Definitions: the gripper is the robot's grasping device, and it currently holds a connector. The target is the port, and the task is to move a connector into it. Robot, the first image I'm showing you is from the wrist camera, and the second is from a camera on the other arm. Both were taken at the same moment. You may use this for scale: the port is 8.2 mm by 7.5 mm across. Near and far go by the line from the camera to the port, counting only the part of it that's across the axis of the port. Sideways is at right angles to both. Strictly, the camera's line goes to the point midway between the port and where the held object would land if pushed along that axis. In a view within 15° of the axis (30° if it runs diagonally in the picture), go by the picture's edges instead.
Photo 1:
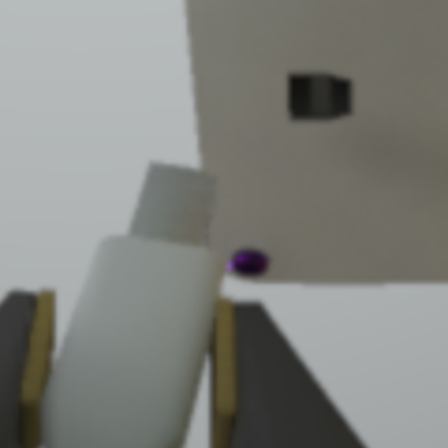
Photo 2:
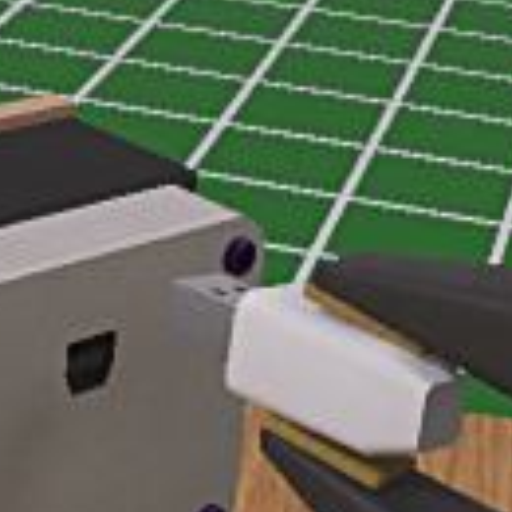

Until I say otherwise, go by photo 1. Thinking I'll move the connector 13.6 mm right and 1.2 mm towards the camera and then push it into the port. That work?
No. Swing the connector's tail end 2° right, pivoting on its tip. Twist it 6° counterclockwise, as seen from its tail end. Then make that move, and slide it straight in.
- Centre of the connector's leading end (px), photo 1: (183, 188)
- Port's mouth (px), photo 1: (320, 97)
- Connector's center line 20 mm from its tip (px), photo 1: (142, 332)
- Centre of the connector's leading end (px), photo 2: (190, 305)
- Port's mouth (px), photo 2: (90, 363)
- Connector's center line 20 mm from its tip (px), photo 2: (314, 359)
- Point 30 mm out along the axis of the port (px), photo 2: (263, 456)
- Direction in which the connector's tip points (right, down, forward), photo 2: [-0.67, -0.27, 0.69]
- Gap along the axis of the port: 15.4 mm
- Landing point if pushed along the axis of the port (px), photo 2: (102, 262)
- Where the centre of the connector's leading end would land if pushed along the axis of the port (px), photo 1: (202, 93)
